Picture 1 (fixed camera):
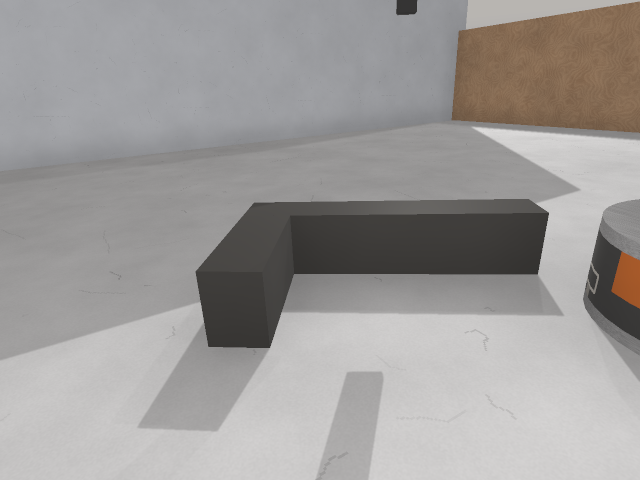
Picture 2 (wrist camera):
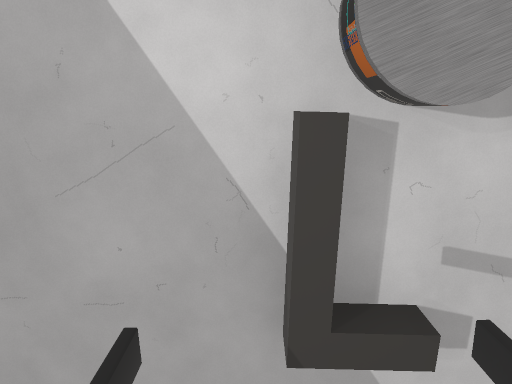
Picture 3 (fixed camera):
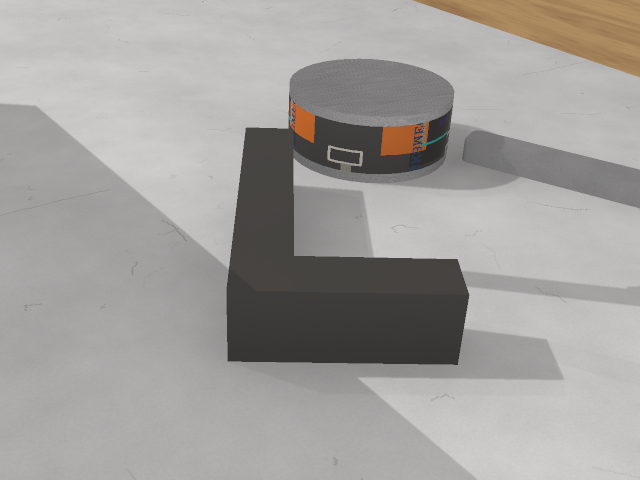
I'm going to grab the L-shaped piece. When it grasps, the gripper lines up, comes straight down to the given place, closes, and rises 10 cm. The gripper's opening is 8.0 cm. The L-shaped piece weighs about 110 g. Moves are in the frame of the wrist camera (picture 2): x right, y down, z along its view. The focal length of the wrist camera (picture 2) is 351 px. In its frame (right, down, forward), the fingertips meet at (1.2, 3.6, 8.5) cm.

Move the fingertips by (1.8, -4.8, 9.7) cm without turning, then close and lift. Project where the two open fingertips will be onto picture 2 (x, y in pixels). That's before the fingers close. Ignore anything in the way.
(236, 170) and (390, 166)

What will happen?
It's held firmly, and lifts cleanly.

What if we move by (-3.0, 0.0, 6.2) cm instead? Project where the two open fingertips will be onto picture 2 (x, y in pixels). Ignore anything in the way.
(118, 280) and (309, 275)

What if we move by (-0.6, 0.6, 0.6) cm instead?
(124, 354) and (431, 348)

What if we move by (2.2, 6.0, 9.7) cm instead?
(244, 378) and (399, 375)

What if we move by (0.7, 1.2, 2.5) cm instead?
(188, 346) and (445, 341)

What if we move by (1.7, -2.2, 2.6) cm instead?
(221, 238) and (474, 232)
